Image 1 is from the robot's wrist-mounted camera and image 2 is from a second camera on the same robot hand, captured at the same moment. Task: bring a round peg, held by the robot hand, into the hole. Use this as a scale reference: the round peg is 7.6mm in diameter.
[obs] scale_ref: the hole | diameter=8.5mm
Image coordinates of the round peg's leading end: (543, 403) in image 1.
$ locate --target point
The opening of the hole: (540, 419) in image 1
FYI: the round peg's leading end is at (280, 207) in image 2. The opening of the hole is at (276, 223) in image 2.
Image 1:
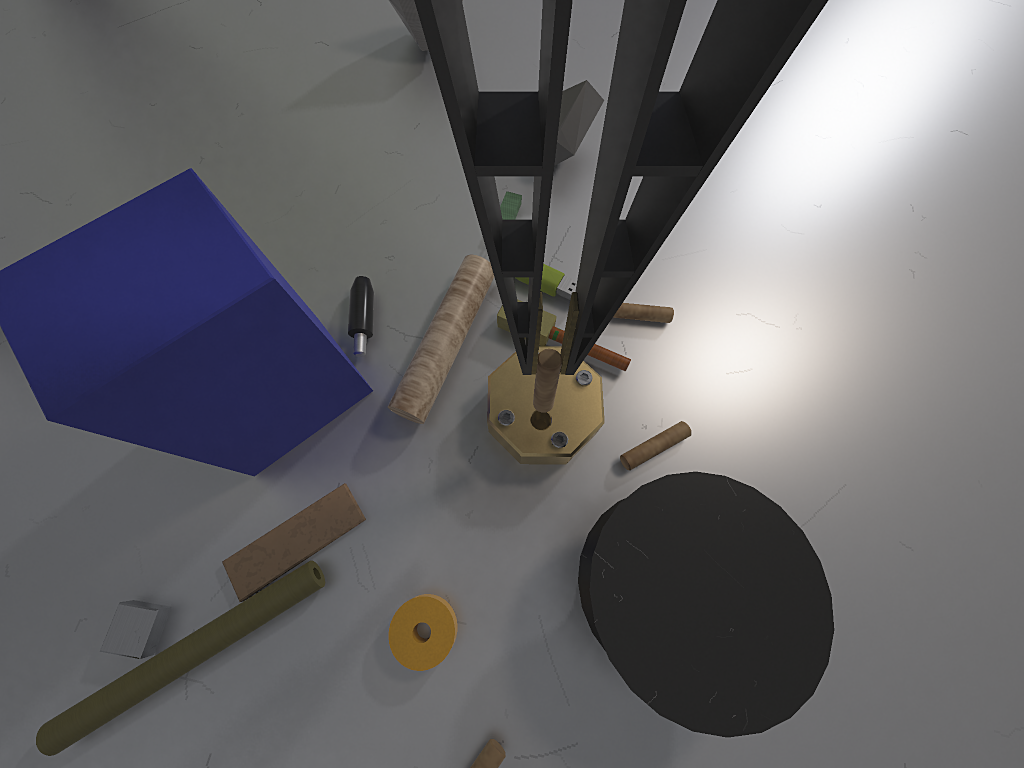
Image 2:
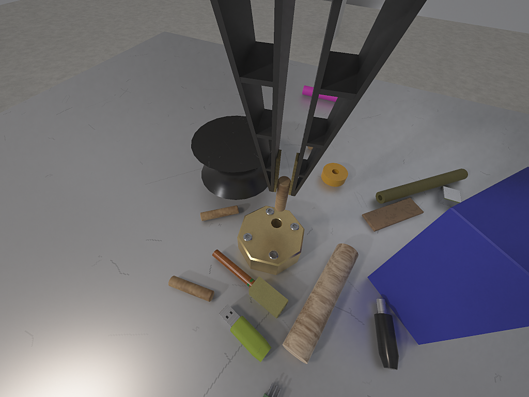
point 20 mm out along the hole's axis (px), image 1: (544, 405)
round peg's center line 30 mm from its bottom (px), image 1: (549, 363)
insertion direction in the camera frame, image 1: [0.00, 0.33, 0.94]
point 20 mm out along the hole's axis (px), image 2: (278, 208)
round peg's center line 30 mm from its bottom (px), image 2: (284, 183)
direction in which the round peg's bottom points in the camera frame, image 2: [-0.02, 0.50, 0.87]
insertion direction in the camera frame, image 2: [-0.03, 0.60, 0.80]
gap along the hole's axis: 21.9 mm
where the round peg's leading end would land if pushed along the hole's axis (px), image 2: (277, 223)
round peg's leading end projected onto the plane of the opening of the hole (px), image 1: (539, 419)
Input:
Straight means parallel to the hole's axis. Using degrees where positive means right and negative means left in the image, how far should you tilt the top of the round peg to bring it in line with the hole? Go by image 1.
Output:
2°
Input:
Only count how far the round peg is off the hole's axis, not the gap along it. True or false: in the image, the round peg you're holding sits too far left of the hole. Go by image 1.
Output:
True
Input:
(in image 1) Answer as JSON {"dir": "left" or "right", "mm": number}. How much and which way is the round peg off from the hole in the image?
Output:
{"dir": "left", "mm": 0.6}
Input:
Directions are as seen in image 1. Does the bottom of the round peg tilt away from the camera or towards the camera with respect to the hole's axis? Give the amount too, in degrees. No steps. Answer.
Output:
towards, 6°
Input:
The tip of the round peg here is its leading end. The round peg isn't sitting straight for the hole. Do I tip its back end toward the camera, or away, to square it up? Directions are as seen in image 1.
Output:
Toward
